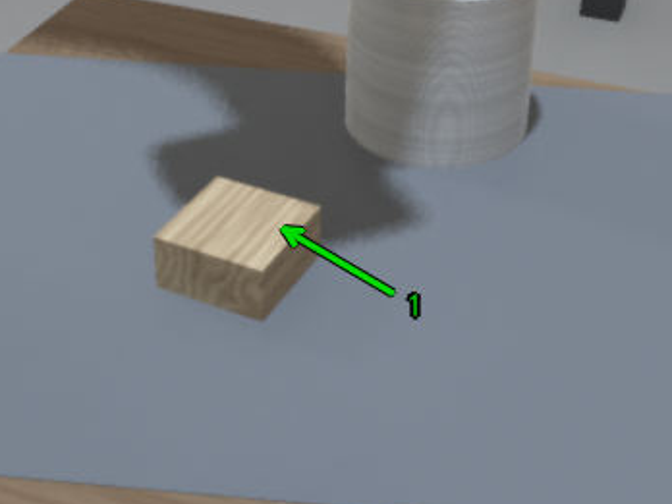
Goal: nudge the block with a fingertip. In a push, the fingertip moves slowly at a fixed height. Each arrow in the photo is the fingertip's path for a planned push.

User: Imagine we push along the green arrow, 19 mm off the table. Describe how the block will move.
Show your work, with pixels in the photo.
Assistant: The push goes from (391, 292) to (284, 229).
In the photo, it goes mostly left.
The center of mass is at (239, 246). Projected to the push's height, it's at (238, 230).
The push's line passes above the center of mass.
Pushing left, above the center of mass, turns it counterclockwise.
Answer: It slides, and turns counterclockwise by about 20° (seen from above).
